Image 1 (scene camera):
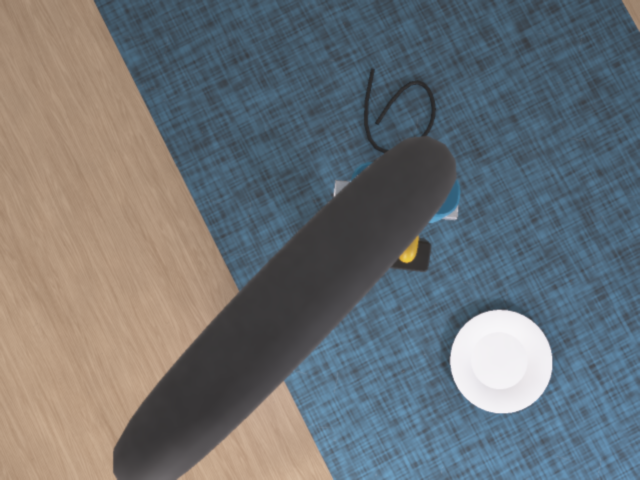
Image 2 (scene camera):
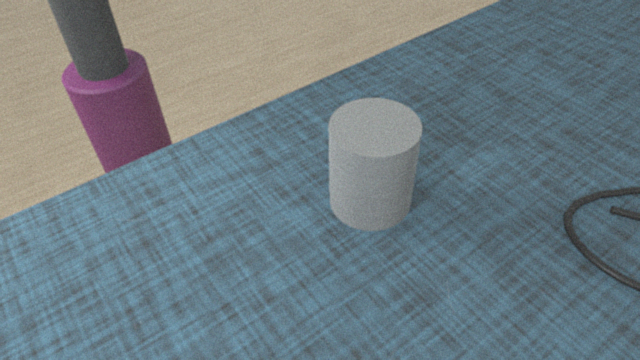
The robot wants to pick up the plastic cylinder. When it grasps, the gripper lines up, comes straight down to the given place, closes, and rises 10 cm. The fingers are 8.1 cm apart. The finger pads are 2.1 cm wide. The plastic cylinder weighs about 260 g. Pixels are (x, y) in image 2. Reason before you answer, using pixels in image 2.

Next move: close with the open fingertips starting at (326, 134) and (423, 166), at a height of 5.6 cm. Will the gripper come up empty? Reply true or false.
Way in: clear.
The fingers overlap it by 2.5 cm from their tips.
Width at the pads: 6.7 cm
Once gripped, the pads press on it head-on.
Weight: about 260 g
Center of mass: (372, 165), 0.1 cm horizontally from the middle of where it's gripped
The pads can hold that.
Answer: false
